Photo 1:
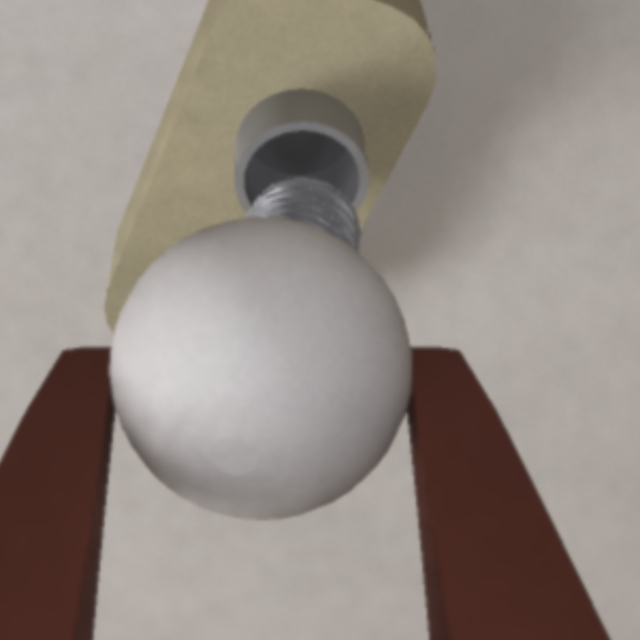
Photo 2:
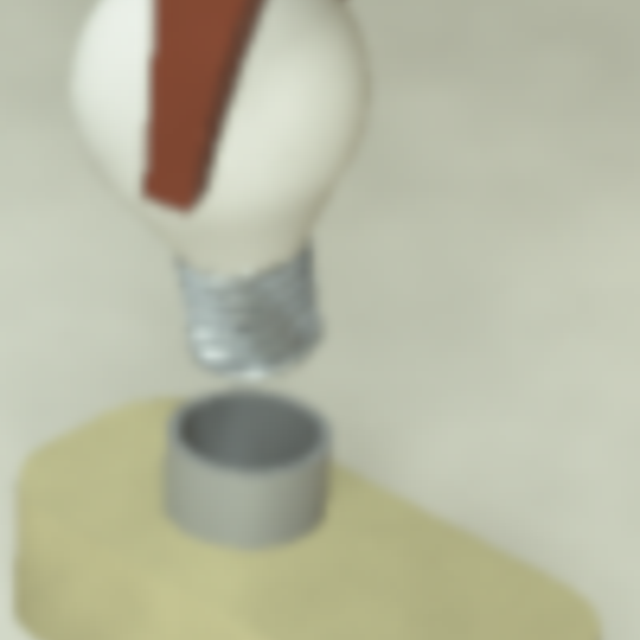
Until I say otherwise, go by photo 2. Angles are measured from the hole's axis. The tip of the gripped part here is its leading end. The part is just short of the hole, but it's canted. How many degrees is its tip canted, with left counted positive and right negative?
-10°
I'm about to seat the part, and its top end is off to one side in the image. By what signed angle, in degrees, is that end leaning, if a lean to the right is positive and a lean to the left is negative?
-10°
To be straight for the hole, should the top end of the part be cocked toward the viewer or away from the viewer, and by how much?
Away from the viewer, 7°
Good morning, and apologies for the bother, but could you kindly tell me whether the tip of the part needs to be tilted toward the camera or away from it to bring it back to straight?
Toward
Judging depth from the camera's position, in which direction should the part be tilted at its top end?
Away from the camera's position
